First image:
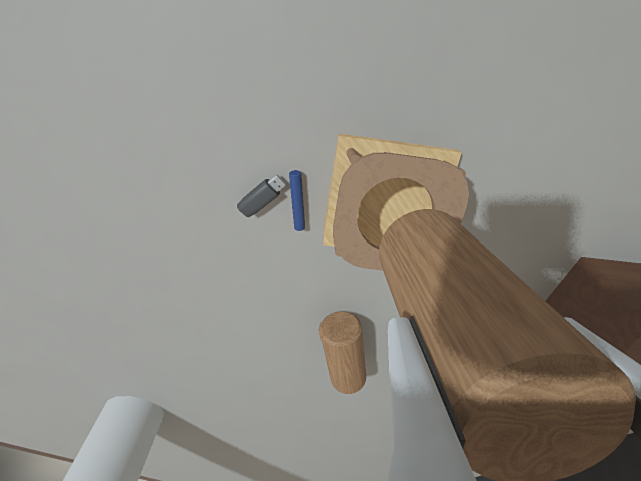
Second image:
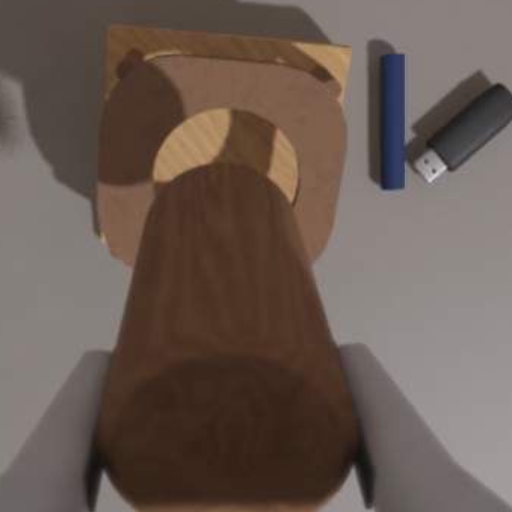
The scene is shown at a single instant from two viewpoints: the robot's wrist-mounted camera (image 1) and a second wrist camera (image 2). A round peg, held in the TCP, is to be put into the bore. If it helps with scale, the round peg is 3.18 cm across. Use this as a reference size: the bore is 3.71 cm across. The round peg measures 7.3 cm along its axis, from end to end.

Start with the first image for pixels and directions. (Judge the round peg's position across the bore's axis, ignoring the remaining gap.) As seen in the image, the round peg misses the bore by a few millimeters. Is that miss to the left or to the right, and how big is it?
To the right, 1.6 mm

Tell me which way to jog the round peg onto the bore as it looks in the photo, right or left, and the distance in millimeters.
Left, 1.6 millimeters
